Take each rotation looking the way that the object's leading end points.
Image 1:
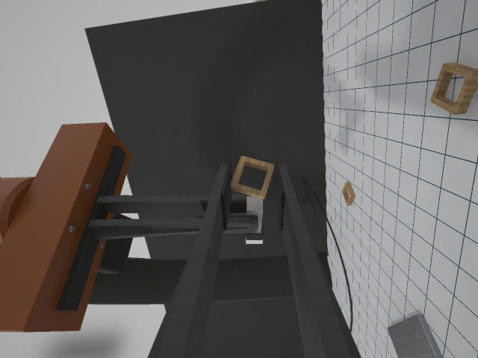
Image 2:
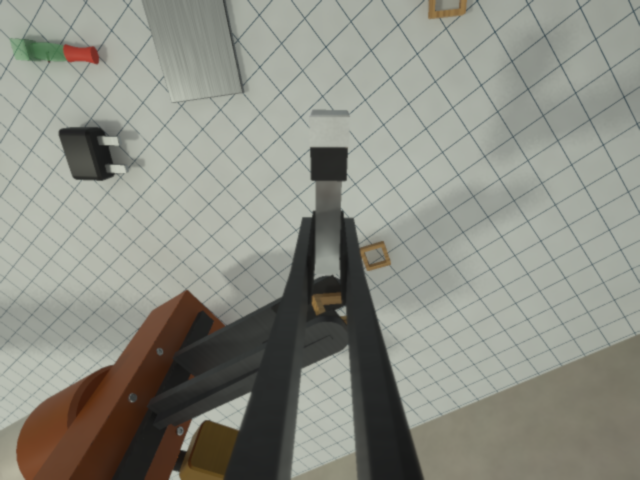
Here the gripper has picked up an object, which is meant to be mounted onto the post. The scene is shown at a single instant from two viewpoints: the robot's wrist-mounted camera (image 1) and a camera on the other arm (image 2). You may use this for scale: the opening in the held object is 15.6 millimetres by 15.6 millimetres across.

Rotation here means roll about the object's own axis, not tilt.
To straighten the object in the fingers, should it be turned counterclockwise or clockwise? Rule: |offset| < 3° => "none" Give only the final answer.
counterclockwise
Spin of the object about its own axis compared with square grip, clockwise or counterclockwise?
clockwise
